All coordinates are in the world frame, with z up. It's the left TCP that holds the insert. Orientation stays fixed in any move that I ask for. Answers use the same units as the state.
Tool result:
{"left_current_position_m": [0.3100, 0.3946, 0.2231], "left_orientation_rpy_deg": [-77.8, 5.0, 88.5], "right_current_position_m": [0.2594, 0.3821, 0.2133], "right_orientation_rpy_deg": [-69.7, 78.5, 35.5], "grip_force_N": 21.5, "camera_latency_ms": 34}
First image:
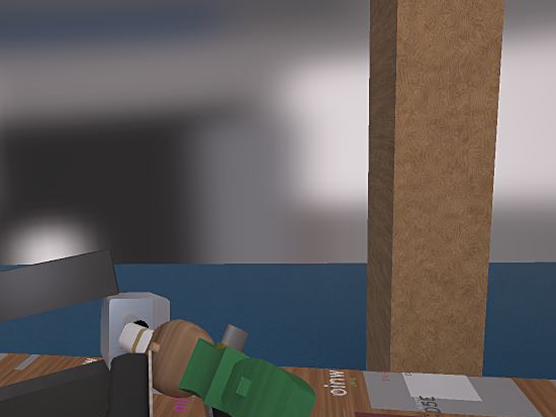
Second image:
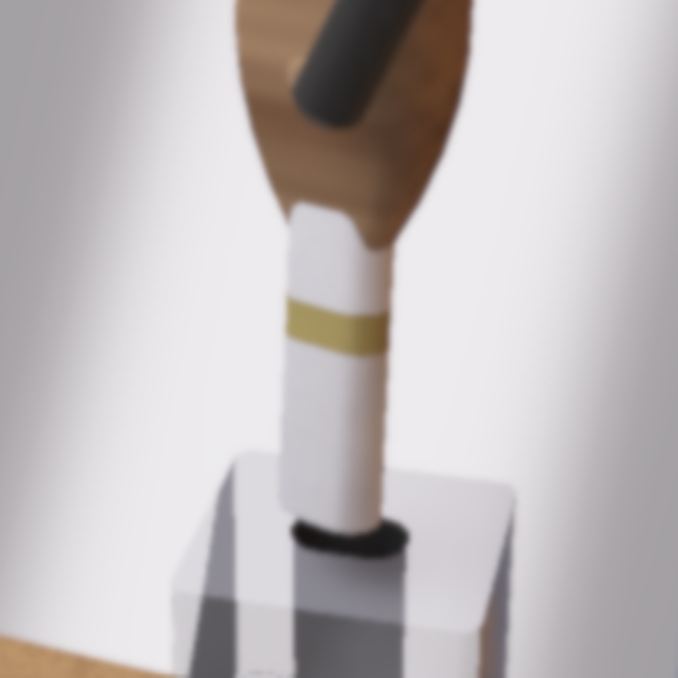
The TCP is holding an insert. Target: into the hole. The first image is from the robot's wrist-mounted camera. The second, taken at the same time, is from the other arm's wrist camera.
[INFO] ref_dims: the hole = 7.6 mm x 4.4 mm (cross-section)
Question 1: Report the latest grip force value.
21.5 N

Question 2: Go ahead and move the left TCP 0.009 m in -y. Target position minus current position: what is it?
[0.0000, -0.0090, 0.0000]
